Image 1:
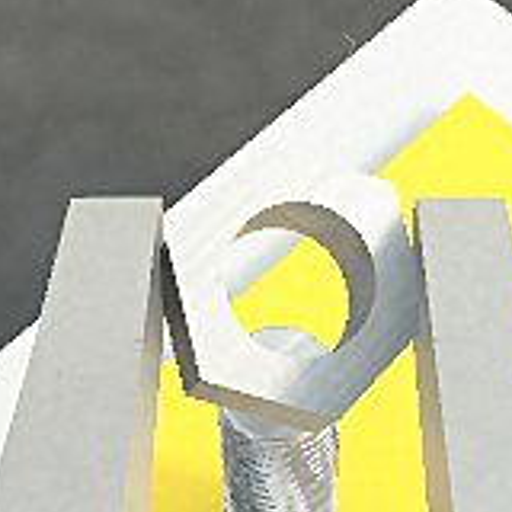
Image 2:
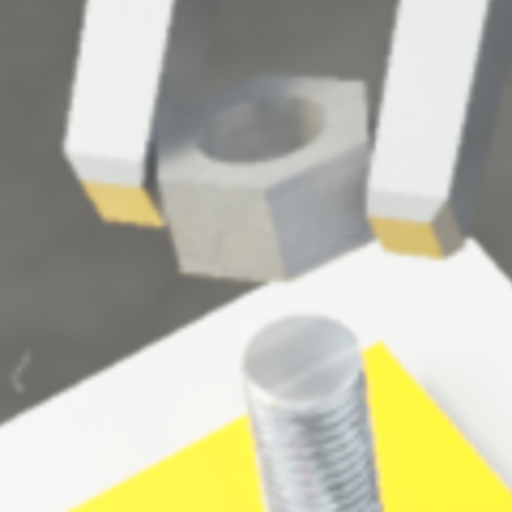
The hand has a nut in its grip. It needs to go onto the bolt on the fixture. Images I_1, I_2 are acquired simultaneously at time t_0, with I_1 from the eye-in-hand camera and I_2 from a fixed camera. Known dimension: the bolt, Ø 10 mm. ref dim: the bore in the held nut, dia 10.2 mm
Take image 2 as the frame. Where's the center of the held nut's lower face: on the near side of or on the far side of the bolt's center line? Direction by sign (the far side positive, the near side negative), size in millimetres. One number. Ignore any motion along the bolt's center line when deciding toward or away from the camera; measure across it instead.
1
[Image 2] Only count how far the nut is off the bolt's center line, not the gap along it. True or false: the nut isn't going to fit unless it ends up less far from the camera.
True
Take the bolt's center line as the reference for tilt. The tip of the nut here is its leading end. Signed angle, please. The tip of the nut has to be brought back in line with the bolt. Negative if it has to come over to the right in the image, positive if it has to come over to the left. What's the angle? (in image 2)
4°
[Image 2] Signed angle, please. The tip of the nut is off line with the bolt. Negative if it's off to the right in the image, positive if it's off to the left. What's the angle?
-4°
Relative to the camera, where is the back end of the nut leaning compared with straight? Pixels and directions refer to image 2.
Away from the camera
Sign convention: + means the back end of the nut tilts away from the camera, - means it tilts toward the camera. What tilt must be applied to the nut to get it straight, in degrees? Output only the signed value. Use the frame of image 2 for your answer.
-20
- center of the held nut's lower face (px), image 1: (277, 300)
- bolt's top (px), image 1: (278, 381)
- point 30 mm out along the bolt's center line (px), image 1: (276, 172)
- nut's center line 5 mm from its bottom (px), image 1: (290, 287)
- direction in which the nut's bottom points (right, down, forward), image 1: [-0.19, 0.41, 0.89]
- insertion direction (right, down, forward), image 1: [0.00, 0.67, 0.74]
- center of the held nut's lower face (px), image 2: (285, 226)
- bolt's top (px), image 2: (301, 357)
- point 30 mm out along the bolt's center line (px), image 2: (261, 103)
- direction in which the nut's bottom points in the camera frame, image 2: [0.15, 0.80, 0.58]
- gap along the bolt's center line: 15 mm
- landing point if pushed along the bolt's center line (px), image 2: (304, 347)
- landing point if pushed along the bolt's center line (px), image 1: (278, 394)
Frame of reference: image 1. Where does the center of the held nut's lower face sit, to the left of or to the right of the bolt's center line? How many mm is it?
0 mm
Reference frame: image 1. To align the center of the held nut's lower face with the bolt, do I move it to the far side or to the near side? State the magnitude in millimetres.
far side, 1 mm
